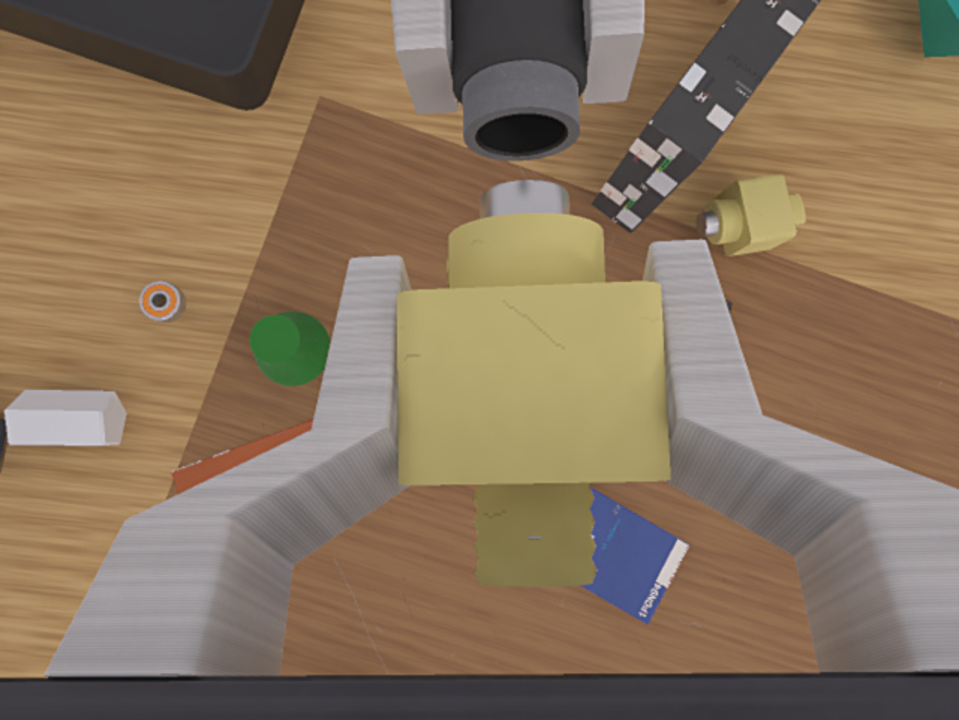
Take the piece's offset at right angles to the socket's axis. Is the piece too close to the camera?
Yes.

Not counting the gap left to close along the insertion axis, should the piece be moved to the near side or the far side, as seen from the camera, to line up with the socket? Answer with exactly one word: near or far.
far

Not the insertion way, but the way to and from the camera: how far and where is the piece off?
6.4 mm too close to the camera
